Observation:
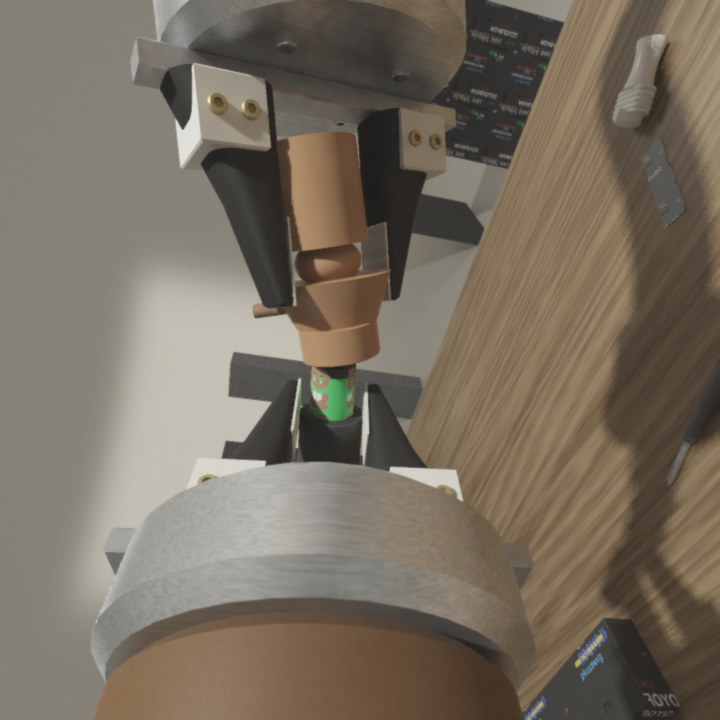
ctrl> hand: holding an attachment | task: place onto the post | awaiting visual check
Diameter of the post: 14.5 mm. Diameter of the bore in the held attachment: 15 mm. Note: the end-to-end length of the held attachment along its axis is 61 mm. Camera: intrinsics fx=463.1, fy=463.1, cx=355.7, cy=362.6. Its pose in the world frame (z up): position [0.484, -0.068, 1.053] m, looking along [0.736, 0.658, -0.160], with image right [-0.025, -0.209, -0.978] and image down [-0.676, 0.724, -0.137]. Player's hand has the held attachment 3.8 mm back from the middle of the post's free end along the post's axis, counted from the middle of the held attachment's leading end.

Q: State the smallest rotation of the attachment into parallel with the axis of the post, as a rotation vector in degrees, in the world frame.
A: [11, 4, -3]

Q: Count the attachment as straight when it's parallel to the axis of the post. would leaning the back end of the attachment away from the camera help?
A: no

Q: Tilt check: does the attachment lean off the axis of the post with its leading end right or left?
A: Right

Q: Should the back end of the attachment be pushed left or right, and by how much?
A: Right, 12°

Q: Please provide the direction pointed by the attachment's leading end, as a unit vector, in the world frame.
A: [-0.43, 0.85, -0.31]

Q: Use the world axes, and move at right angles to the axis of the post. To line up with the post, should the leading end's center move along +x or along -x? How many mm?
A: 4.1 mm +x

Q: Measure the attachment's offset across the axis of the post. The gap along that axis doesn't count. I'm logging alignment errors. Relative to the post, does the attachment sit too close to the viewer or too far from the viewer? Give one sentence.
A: It sits too close to the viewer.

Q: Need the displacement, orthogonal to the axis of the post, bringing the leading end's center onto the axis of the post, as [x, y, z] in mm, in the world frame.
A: [4.1, 2.0, 1.9]
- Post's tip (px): (334, 361)
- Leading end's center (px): (341, 354)
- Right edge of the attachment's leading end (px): (380, 349)
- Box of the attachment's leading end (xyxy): [303, 344, 380, 367]
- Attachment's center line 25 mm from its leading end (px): (329, 275)
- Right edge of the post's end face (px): (356, 362)
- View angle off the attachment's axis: 75°
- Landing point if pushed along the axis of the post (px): (341, 366)
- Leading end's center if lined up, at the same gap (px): (335, 350)
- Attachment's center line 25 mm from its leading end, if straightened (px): (346, 275)
